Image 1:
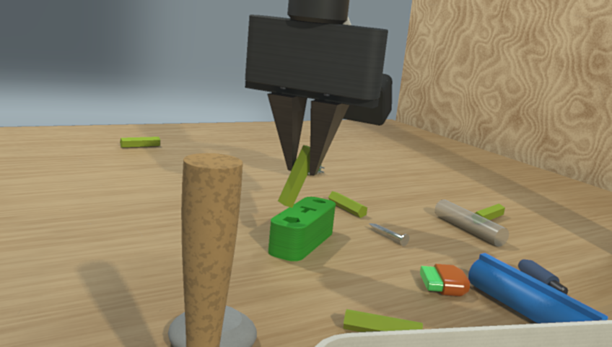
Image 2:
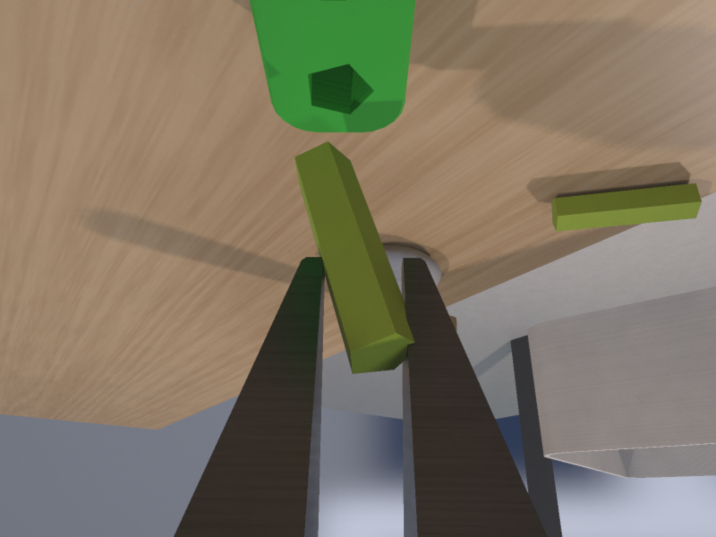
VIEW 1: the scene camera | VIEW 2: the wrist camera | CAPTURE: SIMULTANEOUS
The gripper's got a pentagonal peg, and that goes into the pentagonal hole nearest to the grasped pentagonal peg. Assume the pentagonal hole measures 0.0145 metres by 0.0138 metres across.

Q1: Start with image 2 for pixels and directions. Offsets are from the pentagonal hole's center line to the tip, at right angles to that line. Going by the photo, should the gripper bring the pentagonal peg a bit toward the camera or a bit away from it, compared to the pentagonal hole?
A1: A bit toward the camera, 7.6 mm.
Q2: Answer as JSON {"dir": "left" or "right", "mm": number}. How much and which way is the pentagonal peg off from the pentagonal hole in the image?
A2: {"dir": "left", "mm": 3.0}
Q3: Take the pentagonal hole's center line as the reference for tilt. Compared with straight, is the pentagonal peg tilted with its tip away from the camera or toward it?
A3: It's tilted with its tip away from the camera.
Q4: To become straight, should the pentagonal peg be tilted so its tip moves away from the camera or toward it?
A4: It should be tilted so its tip moves toward the camera.
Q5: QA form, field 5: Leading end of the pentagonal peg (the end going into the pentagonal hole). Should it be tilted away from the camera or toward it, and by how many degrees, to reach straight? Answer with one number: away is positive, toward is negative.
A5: -13°
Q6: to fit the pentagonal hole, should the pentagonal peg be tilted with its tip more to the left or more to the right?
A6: right
